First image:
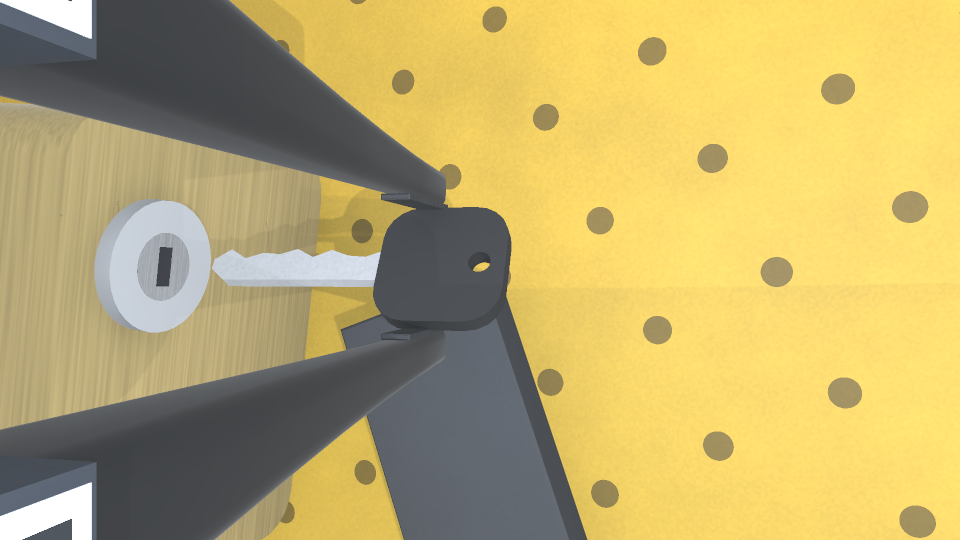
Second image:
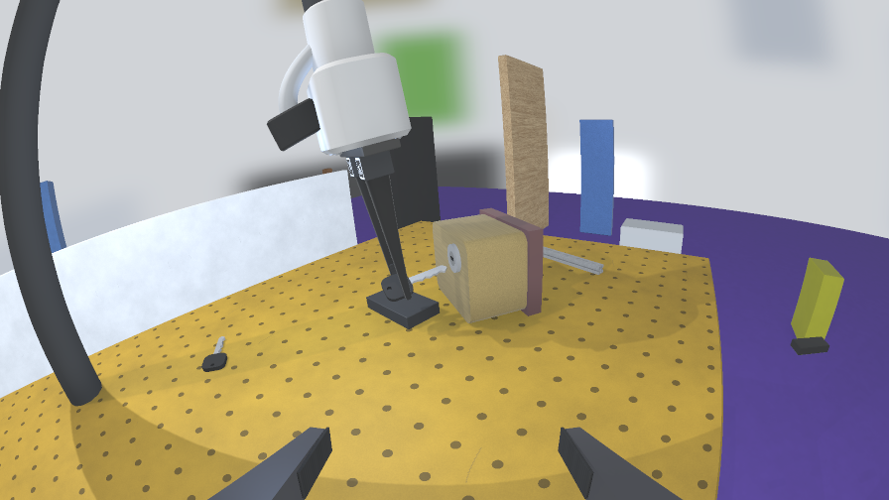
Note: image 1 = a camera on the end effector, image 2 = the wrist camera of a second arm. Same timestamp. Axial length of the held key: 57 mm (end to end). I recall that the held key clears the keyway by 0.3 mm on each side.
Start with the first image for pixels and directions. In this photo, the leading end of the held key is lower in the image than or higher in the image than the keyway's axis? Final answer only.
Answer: Higher
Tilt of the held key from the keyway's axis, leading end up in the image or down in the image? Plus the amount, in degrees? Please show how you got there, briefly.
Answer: Leading end at (216, 267)
50 mm back along its center line: (469, 267)
If it were straight, that would be at (454, 300)
The difference has a component of 36.7 px up in the image
At about 5.8 px/mm, that's 36.7 / 5.8 = 6.3 mm
Its tail end leans asin(6.3 / 50) = 7° that way, so its leading end points down in the image
Final answer: 7° down
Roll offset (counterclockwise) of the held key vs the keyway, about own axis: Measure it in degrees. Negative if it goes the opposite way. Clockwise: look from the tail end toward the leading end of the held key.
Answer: -30
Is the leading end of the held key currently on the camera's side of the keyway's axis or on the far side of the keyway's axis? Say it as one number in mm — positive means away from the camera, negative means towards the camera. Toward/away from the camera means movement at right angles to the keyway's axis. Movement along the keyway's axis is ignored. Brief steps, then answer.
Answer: The first image: leading end at (216, 267), keyway at (164, 266)
The second image: leading end at (446, 267), keyway at (452, 258)
Let g be the gap along the axis, d the offset away from the first image's camera, and s the offset downward in the first image
s ≈ -1.3 mm
In the first image it looks 9.2 mm out along the axis: 0.72 g + 0.69 d = 9.2
In the second image it looks 6.7 mm across the axis (down is positive): 0.9 d - 0.44 s = 6.7
Solving: g = 6.3 mm, d = 6.8 mm
Final answer: 6.8
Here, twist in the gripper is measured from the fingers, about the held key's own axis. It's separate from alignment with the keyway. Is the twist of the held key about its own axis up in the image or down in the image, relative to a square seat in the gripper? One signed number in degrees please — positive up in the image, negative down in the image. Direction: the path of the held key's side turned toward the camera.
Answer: 30
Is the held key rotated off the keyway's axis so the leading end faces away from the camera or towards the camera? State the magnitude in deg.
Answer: 7° towards
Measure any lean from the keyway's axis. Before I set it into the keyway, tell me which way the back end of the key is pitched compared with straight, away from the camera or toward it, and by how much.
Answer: Away from the camera by 7°
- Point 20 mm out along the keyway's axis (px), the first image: (251, 279)
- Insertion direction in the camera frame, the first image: [-0.93, -0.11, 0.36]
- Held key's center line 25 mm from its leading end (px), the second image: (419, 278)
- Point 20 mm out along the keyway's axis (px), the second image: (429, 262)
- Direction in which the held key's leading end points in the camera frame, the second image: [0.88, -0.33, 0.34]
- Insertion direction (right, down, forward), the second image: [0.94, -0.17, 0.28]
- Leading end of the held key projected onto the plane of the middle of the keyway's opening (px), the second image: (452, 266)
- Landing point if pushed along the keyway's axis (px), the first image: (191, 263)
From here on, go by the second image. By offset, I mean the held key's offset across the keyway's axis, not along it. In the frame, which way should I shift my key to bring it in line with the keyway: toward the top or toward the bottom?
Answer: top
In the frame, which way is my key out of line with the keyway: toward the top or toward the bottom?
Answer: bottom
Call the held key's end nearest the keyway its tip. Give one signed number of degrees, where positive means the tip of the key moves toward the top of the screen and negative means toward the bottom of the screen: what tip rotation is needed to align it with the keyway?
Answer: -10
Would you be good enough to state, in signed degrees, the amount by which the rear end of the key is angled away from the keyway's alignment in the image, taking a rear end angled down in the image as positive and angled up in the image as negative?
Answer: +10°
